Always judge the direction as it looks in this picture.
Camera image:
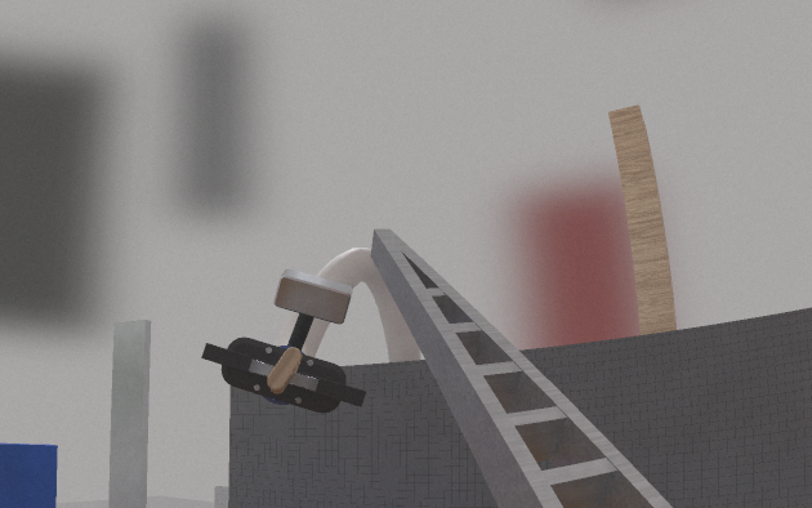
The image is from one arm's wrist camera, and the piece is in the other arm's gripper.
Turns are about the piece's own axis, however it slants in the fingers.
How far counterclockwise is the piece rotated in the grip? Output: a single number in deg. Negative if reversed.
-16.6
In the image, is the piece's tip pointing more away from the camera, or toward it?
Toward
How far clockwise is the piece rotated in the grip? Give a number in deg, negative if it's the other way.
16.6
